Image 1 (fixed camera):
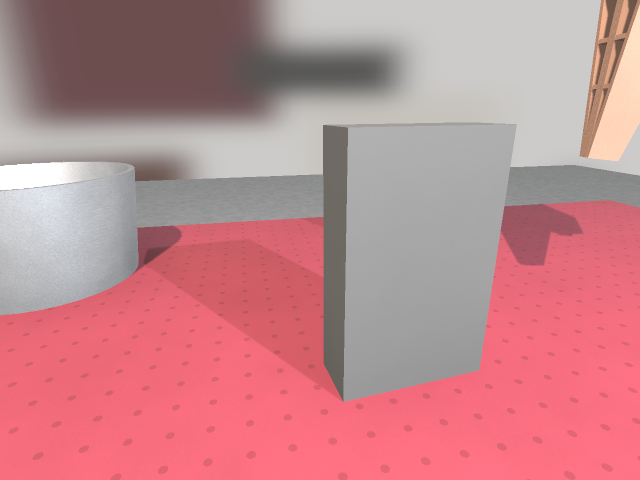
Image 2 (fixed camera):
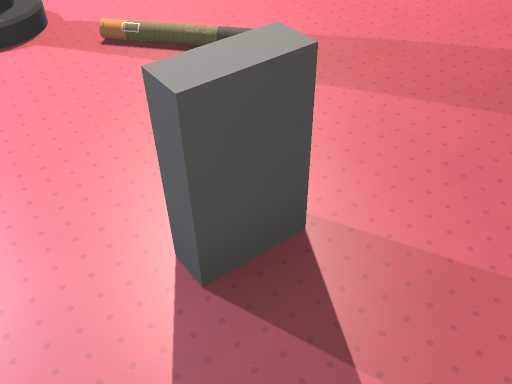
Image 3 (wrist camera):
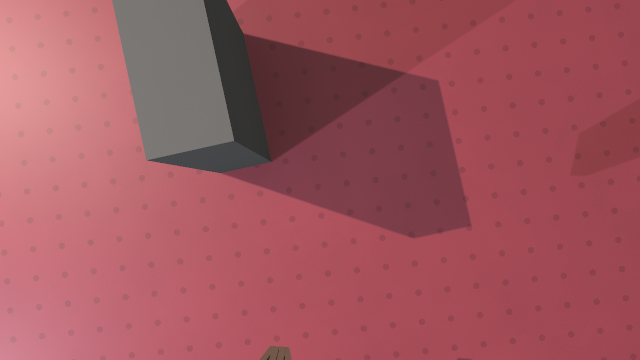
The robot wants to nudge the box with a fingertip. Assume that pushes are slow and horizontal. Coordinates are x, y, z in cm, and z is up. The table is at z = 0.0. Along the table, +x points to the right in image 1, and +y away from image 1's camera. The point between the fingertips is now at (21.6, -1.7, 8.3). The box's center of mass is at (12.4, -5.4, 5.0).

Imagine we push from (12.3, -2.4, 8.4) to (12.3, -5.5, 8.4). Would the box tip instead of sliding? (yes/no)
yes
